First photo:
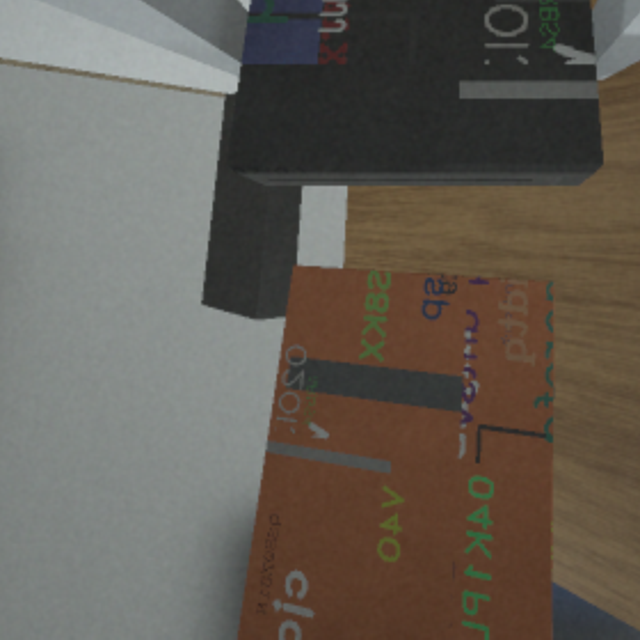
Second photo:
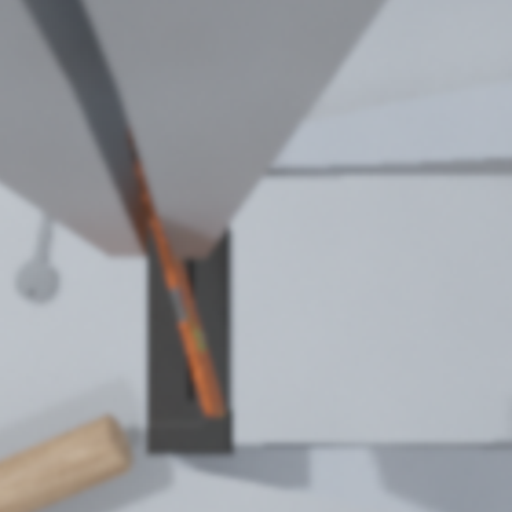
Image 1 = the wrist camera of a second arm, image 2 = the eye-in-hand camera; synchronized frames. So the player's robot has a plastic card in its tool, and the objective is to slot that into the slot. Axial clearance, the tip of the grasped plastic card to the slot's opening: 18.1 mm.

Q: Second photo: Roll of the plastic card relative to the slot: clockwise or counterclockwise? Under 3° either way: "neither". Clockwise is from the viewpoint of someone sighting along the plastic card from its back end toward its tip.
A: counterclockwise
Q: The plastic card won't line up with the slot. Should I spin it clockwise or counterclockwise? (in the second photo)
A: Spin it 16° clockwise.
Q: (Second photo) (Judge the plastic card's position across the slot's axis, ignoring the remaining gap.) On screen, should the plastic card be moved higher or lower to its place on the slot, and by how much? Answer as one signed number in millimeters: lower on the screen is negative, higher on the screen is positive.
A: +3.6 mm
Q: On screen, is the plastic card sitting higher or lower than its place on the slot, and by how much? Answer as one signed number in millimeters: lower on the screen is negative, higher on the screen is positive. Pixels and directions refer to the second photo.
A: -3.6 mm
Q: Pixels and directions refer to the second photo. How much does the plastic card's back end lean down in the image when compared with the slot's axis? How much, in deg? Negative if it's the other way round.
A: -3
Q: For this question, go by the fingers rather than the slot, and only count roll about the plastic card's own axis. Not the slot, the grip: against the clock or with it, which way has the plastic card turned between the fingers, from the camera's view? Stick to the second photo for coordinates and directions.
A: against
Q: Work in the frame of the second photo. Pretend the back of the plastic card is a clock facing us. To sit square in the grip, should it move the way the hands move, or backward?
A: It should move the way the hands move, 16°.
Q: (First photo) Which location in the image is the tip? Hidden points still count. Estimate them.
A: (415, 272)
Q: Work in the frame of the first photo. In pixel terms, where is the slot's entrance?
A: (400, 179)
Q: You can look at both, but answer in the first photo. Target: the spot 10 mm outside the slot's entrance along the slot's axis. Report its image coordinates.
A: (398, 229)
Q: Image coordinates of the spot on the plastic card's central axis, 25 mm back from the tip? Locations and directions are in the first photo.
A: (403, 419)
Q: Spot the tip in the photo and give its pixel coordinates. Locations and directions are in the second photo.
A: (188, 291)
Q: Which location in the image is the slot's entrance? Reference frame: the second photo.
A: (191, 282)
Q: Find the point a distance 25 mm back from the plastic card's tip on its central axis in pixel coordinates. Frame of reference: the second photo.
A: (180, 272)
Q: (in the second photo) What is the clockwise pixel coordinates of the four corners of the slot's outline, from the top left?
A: (188, 173), (193, 173), (194, 395), (188, 395)
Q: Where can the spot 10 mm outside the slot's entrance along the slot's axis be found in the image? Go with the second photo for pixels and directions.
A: (189, 278)
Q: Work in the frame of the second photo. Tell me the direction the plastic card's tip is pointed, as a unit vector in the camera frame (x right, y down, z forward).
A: [0.02, 0.20, 0.98]
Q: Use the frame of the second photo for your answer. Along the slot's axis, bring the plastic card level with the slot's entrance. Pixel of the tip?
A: (192, 298)
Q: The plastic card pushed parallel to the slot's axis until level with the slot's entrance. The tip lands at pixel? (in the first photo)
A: (418, 179)
